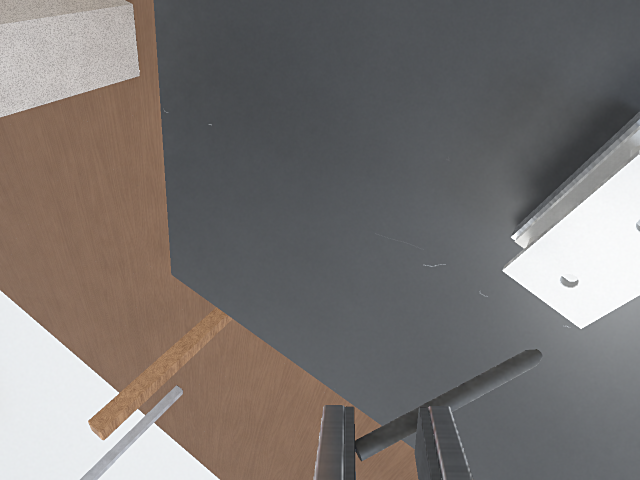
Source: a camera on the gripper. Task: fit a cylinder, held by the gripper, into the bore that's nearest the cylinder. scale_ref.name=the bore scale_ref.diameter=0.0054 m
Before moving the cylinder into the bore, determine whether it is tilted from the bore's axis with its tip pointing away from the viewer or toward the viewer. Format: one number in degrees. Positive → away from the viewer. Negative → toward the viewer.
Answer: -3
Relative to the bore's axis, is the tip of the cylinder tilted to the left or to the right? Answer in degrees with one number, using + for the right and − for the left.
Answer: 34
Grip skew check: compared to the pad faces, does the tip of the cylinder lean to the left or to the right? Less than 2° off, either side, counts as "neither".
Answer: Right
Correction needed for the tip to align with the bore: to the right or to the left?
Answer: Right
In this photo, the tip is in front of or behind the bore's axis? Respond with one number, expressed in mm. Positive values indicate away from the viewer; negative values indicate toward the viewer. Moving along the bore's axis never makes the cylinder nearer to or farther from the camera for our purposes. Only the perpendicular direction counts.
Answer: 5.3
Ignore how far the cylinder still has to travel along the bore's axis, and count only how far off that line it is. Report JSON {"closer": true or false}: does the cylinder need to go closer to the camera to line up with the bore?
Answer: {"closer": true}
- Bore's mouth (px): [568, 280]
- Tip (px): [538, 353]
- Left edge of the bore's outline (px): [560, 279]
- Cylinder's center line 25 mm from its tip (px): [471, 390]
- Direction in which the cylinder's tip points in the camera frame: [0.90, -0.35, 0.26]
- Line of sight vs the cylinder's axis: 57°
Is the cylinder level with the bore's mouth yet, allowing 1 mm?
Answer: No
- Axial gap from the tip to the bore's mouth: 32.2 mm
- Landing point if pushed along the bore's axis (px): [554, 290]
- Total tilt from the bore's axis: 34°
